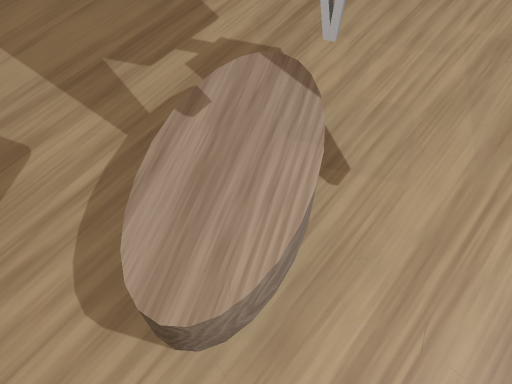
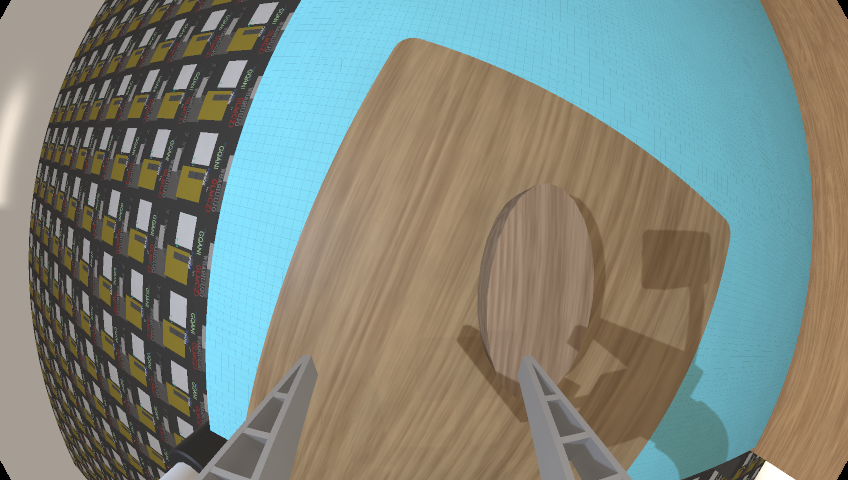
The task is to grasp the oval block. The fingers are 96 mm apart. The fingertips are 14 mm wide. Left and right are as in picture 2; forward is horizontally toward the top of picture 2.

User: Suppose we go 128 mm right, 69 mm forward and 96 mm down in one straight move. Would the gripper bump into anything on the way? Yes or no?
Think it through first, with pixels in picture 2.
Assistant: Path of the gripper's tip: [416, 370] to [578, 227]
Height above the table: 103 mm to 7 mm
After 128 mm, a finger hits the oval block at [491, 271].
Answer: Yes
